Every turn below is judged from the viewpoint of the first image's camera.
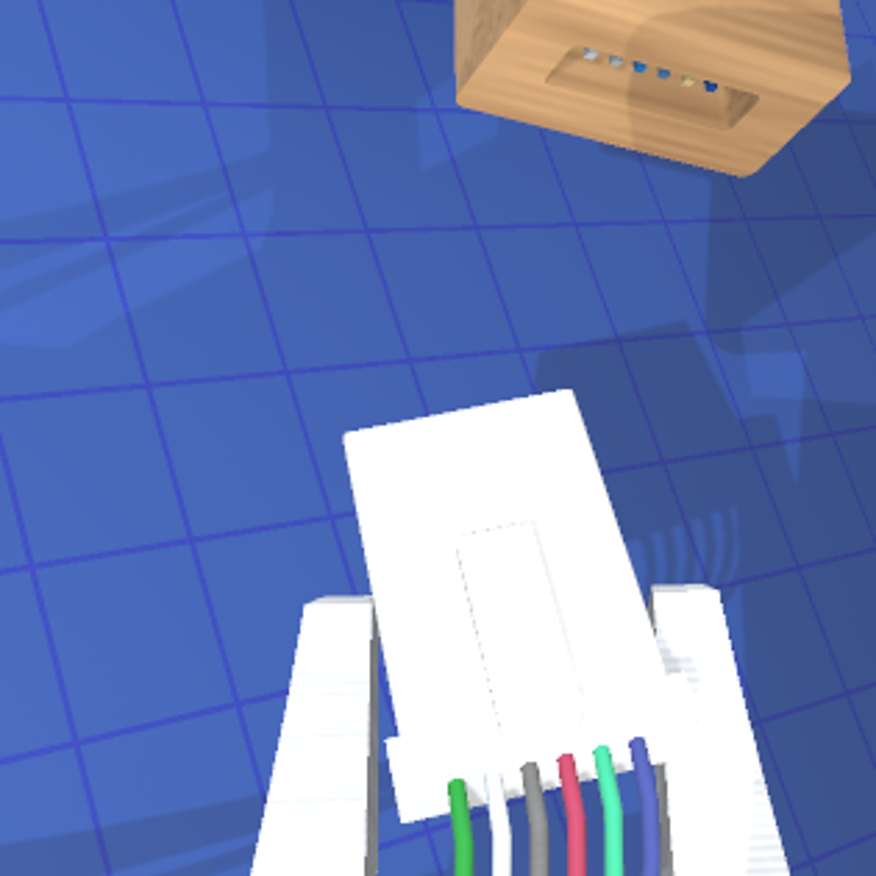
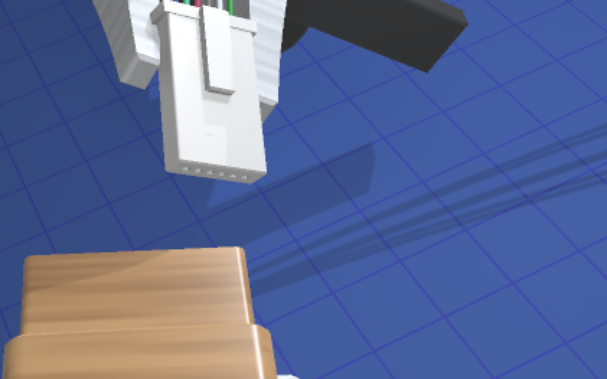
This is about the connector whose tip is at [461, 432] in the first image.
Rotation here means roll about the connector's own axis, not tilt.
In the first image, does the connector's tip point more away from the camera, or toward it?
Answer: Away
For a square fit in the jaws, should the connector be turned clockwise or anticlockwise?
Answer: Clockwise
